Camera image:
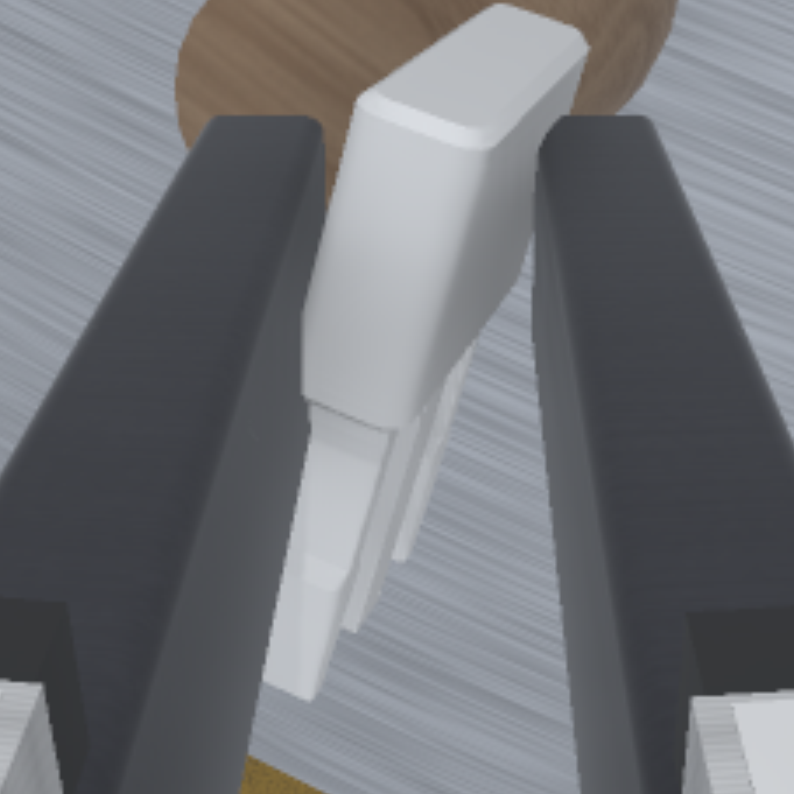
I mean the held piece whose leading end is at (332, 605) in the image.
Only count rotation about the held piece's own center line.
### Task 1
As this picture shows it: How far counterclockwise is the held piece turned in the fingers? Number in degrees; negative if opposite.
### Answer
-18

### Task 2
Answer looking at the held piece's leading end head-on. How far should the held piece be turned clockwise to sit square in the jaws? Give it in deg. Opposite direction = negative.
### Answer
18
